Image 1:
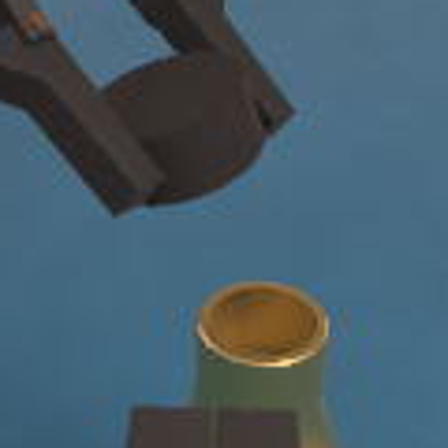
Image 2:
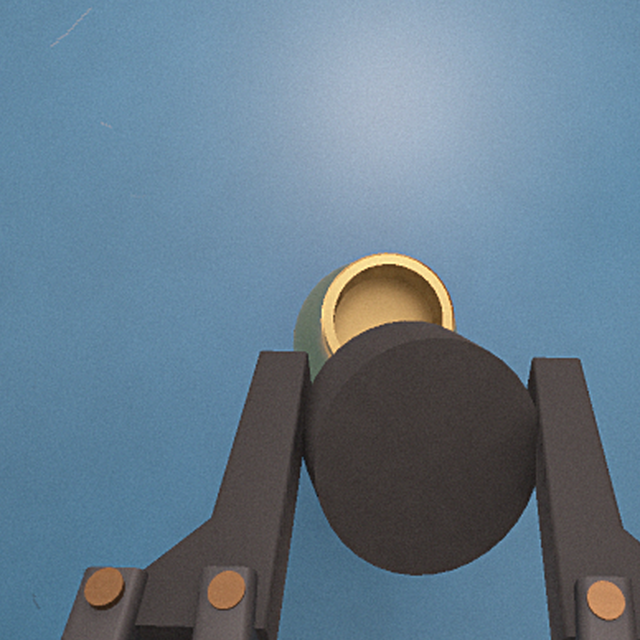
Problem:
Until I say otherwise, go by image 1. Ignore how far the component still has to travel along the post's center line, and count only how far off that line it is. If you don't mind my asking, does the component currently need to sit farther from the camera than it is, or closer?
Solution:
closer
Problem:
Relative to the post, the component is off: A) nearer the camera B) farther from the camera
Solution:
B
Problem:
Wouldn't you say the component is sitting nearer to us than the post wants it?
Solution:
No
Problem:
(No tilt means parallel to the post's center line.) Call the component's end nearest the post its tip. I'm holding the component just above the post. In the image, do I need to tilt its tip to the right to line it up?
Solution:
No
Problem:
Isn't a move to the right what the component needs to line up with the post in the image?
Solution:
Yes
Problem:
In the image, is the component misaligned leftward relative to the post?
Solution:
Yes
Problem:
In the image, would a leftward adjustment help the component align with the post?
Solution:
No
